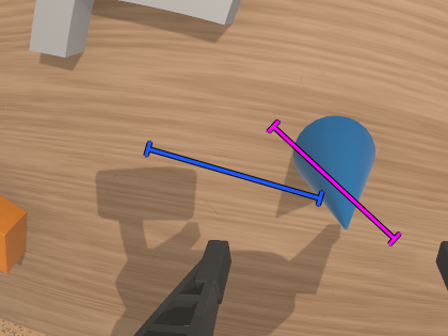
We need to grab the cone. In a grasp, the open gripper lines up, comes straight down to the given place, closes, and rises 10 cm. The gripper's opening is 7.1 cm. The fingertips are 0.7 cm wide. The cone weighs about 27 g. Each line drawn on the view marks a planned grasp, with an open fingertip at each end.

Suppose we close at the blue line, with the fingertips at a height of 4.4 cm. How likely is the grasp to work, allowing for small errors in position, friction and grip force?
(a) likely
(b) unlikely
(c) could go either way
b
